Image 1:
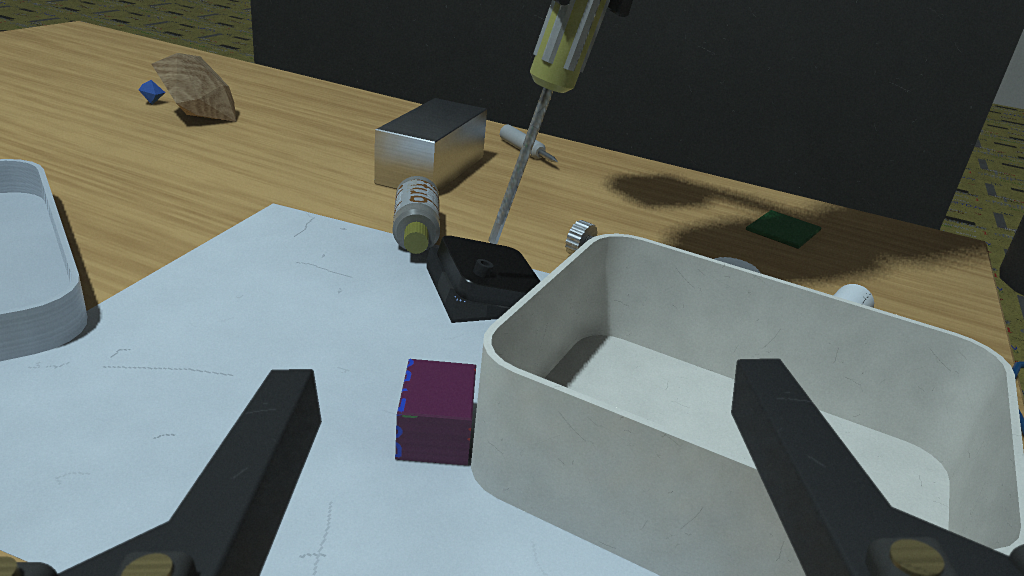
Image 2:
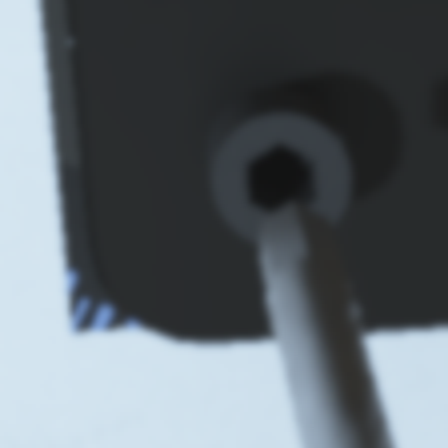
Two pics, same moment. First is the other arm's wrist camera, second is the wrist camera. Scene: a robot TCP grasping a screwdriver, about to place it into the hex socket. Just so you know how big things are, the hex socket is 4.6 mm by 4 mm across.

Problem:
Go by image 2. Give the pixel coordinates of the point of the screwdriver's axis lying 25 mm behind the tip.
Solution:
(335, 398)
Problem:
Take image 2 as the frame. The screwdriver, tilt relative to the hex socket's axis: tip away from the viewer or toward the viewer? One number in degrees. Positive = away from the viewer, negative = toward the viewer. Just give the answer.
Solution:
0
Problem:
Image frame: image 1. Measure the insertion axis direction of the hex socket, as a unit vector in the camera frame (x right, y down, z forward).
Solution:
[-0.33, 0.86, 0.40]
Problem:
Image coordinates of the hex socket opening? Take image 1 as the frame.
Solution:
(485, 263)
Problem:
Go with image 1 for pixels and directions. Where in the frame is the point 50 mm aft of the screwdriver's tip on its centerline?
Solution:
(530, 137)
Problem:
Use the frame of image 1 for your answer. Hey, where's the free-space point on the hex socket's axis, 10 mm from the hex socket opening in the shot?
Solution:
(492, 243)
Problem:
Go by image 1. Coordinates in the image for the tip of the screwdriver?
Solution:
(492, 242)
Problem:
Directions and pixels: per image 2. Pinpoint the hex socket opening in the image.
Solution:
(281, 181)
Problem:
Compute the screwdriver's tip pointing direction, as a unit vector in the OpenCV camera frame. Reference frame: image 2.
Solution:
[-0.19, -0.46, 0.87]
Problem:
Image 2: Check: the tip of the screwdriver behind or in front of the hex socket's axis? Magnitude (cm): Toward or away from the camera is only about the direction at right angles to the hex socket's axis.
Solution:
0.0 cm
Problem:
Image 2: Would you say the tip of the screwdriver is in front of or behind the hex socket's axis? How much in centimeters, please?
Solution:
0.0 cm
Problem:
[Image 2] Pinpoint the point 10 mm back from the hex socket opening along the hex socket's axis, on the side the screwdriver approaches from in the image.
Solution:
(295, 236)
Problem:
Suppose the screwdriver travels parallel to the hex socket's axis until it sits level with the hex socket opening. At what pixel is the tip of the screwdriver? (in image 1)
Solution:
(484, 263)
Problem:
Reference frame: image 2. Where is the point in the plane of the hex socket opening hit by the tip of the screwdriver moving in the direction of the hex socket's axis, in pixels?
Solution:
(281, 180)
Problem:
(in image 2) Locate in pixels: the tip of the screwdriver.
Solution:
(295, 238)
